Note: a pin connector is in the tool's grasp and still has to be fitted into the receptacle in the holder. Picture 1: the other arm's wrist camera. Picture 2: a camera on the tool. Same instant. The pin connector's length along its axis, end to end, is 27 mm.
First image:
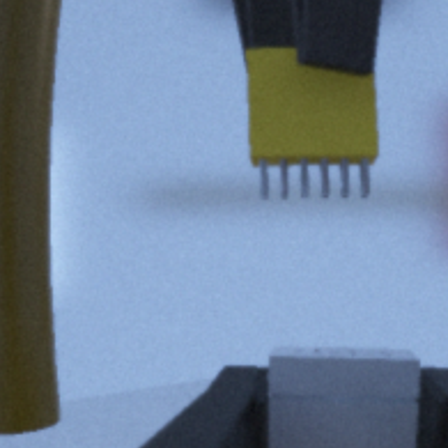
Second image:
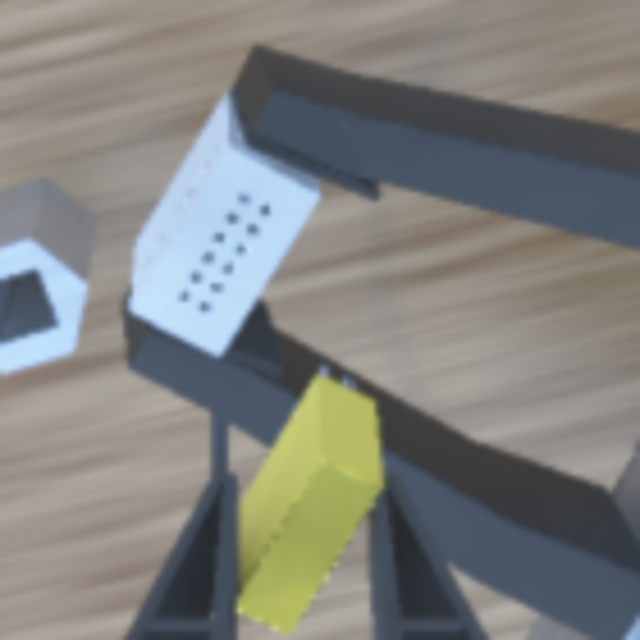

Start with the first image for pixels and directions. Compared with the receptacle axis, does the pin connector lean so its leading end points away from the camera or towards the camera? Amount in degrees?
Towards, 3 degrees
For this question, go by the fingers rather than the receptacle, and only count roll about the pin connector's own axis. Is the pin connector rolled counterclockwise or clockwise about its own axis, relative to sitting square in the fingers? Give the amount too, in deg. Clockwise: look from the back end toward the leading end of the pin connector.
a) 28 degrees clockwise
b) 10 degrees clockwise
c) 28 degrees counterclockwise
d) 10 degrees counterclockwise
a
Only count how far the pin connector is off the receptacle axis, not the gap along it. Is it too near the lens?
Yes
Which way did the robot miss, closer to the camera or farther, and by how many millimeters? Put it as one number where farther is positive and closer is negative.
-14.8 mm
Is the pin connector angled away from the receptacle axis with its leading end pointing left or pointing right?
Right
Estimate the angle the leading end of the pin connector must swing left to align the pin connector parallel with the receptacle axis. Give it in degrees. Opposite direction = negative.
2
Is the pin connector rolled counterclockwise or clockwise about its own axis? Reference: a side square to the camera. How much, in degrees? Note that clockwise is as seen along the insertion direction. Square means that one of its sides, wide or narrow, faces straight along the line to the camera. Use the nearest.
Counterclockwise, 2 degrees
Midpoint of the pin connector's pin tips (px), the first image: (315, 196)
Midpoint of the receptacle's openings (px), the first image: (343, 352)
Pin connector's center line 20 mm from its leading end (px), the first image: (311, 89)
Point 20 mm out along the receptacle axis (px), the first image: (345, 252)
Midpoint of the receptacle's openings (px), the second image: (224, 253)
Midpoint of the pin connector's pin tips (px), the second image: (303, 430)
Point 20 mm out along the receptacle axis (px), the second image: (227, 311)
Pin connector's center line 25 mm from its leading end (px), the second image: (305, 540)
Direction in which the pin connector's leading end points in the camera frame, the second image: [0.00, -0.27, 0.96]
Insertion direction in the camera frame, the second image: [-0.06, -0.26, 0.96]
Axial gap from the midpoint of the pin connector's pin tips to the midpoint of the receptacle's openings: 29.5 mm
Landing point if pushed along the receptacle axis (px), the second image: (290, 331)
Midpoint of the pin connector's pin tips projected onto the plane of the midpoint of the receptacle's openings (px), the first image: (313, 362)
